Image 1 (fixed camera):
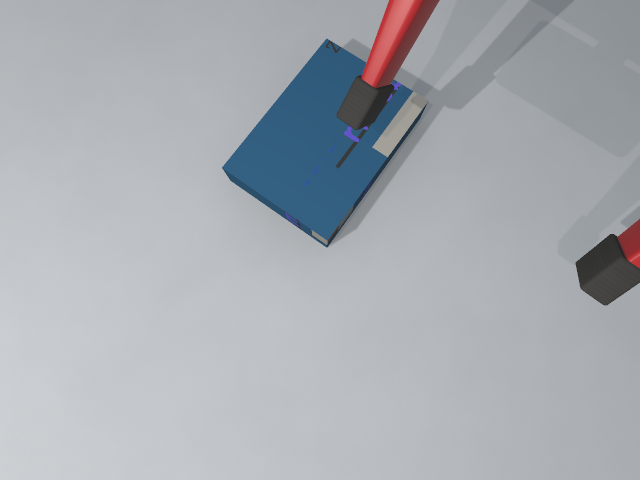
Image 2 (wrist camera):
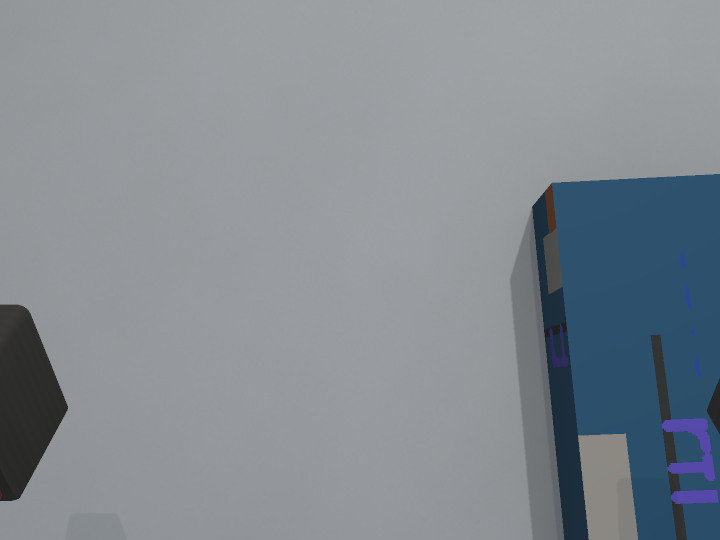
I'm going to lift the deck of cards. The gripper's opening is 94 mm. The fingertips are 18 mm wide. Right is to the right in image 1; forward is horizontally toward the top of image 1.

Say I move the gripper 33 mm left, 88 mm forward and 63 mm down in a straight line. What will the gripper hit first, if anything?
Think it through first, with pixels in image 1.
Path of the gripper's tip: (466, 197) to (358, 87)
Height above the table: 57 mm to -6 mm
After 58 mm, a finger hits the deck of cards at (328, 73).
Answer: The deck of cards
